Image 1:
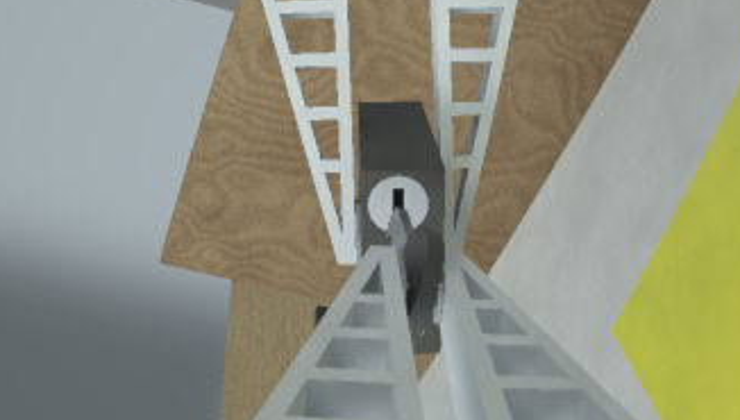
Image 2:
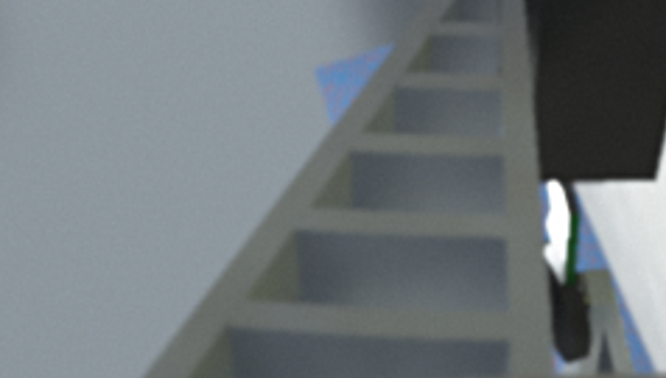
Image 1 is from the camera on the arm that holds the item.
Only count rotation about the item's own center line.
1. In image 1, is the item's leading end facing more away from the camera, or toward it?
away
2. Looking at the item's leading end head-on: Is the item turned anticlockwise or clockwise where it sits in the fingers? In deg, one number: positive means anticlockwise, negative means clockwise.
14
